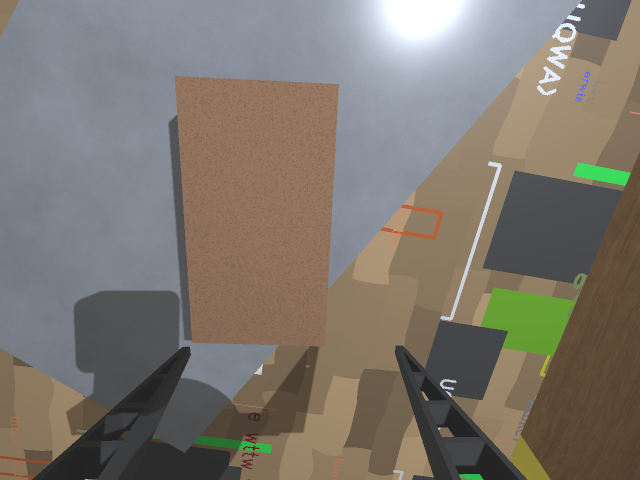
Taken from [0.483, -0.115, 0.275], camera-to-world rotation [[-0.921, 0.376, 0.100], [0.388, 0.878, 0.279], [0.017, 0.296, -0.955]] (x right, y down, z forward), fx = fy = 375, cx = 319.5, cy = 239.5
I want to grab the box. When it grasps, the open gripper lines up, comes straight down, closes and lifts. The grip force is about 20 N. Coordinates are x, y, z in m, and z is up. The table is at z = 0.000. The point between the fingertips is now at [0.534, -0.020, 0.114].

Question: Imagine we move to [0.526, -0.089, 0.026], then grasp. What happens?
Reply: It's held firmly, and lifts cleanly.

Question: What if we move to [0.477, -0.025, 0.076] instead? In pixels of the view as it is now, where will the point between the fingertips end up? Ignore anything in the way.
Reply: [385, 270]

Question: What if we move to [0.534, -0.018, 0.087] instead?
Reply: [297, 325]

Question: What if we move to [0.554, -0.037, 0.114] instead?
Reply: [241, 337]

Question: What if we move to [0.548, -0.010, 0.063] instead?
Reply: [283, 323]

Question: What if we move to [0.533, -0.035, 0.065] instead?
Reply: [289, 283]

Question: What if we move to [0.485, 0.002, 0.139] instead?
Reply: [414, 384]

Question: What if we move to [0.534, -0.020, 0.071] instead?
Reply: [296, 308]

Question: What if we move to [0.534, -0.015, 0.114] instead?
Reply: [297, 358]
